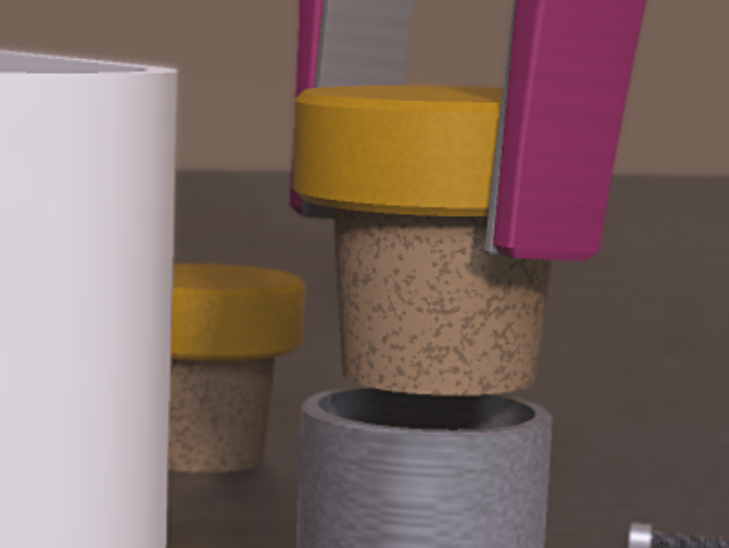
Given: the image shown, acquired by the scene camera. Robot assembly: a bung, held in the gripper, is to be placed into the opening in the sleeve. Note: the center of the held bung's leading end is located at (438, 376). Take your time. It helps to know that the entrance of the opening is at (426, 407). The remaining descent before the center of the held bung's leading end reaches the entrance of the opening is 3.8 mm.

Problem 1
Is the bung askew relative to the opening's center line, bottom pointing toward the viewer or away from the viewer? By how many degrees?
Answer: 1° away
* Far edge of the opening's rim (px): (427, 387)
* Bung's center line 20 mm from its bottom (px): (445, 201)
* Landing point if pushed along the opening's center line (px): (436, 408)
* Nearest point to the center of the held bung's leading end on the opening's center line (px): (427, 374)
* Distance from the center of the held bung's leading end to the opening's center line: 1.2 mm
